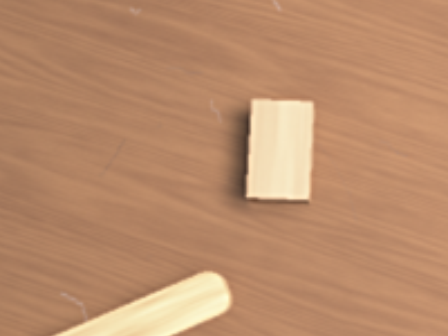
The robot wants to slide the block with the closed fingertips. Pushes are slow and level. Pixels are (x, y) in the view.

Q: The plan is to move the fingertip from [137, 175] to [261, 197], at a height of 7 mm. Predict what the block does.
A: It slides, and turns counterclockwise by about 35° (seen from above).

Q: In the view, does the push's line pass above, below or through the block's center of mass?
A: Below it

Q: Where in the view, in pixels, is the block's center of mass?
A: [281, 152]
